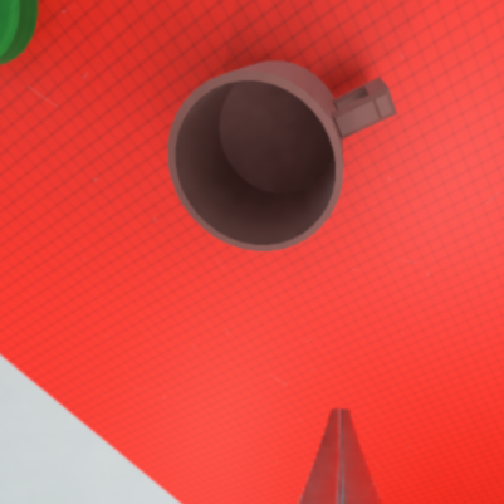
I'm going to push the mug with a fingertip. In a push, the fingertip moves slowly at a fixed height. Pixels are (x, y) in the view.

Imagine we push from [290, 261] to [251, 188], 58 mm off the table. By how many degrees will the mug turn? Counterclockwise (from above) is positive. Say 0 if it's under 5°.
-16

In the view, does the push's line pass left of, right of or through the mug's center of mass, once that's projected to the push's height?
Left of it

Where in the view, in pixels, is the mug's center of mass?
[280, 142]
